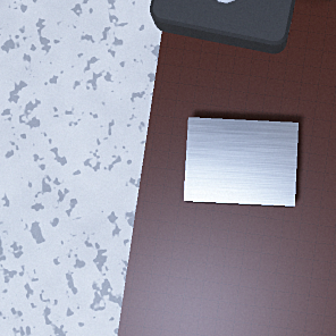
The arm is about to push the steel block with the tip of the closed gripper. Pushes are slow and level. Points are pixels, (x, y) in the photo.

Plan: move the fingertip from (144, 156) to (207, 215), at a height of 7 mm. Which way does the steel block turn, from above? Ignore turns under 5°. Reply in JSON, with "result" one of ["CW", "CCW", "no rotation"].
{"result": "CCW"}
